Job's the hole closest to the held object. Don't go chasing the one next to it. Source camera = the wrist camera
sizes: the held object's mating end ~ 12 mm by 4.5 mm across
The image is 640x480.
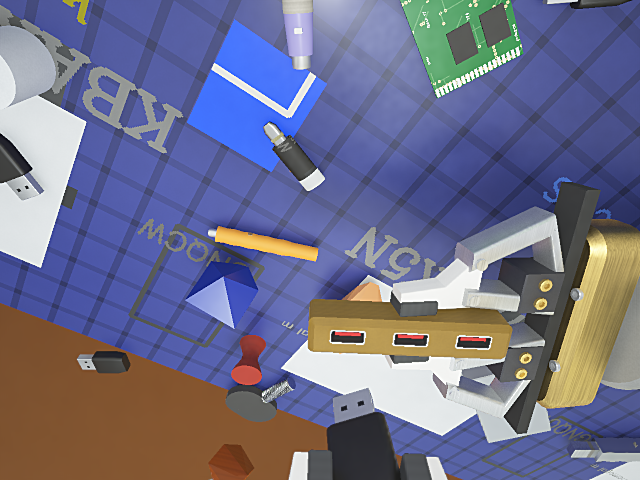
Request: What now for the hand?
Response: Swing the held object's rear end 2 degrees to the left, pivoting on its tip. Twist it 21 degrees clockwise, as seen from its rear end. Move the held object 1 mm to the right and 4 mm nearer to the camera. Then slide it straight in.
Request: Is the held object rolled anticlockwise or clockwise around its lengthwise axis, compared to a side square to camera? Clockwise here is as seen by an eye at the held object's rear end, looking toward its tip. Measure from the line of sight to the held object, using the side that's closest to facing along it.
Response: Anticlockwise
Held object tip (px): x=352, y=397
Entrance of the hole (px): x=347, y=337
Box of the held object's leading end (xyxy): [332, 386, 372, 408]
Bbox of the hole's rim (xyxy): [330, 331, 364, 343]
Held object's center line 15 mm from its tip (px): x=358, y=436
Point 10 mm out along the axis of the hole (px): x=349, y=353
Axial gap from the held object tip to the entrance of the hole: 26 mm
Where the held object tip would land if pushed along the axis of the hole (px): x=347, y=347
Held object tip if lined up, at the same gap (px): x=353, y=386
